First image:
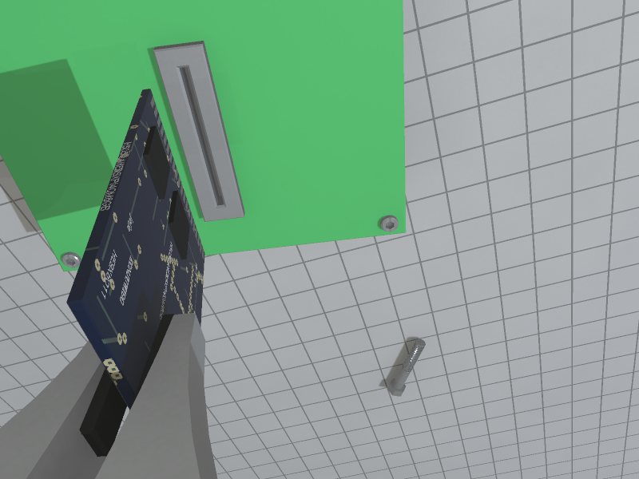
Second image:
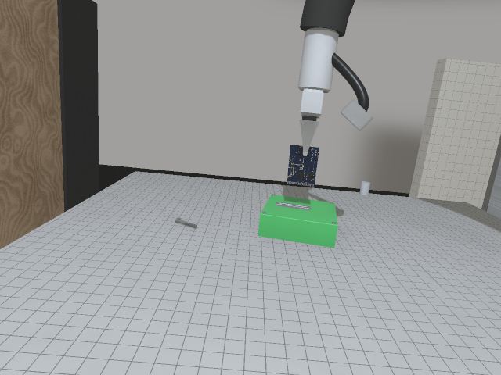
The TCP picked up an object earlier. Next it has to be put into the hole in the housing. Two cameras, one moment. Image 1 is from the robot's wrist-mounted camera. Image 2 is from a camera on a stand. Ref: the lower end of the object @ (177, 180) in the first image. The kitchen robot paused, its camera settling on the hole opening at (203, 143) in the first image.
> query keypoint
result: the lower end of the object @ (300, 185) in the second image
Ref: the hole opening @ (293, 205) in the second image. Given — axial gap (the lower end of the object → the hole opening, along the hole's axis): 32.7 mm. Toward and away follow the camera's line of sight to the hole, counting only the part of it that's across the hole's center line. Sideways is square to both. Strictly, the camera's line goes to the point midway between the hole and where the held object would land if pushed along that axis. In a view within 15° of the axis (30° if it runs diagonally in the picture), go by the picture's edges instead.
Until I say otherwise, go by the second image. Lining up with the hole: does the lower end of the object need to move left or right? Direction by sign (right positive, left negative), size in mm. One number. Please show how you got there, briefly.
Leading end at (300, 185), hole at (293, 205)
Gap along the axis ≈ 32.7 mm
Pushed straight in, it lands at (297, 205)
Its miss has a component of 4.6 px right
Scale that way ≈ 0.66 px/mm
Offset = 4.6 / 0.66 = 7.0 mm
=> -7.0
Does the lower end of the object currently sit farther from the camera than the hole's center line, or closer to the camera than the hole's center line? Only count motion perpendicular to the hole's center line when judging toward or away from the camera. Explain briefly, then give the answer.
The second image: leading end at (300, 185), hole at (293, 205)
The first image: leading end at (177, 180), hole at (203, 143)
Let g be the gap along the axis, d the offset away from the second image's camera, and s the offset to the right in the second image
s ≈ 7.0 mm
In the second image it looks 31.2 mm out along the axis: 0.96 g + 0.28 d = 31.2
In the first image it looks -2.9 mm across the axis (right is positive): -0.85 d - 0.52 s = -2.9
Solving: g = 32.8 mm, d = -0.9 mm
=> Closer
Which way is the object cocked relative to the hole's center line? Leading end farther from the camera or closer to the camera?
Farther
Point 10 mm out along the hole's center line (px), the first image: (197, 160)
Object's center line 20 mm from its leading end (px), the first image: (169, 233)
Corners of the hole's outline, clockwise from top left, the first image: (178, 68), (186, 67), (223, 205), (216, 206)
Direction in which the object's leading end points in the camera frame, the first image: [-0.14, -0.59, 0.79]
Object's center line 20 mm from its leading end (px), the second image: (301, 172)
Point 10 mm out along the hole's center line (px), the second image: (294, 198)
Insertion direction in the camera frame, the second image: [-0.10, 0.97, 0.23]
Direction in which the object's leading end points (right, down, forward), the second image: [-0.06, 0.94, 0.33]
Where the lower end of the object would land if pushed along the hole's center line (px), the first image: (199, 119)
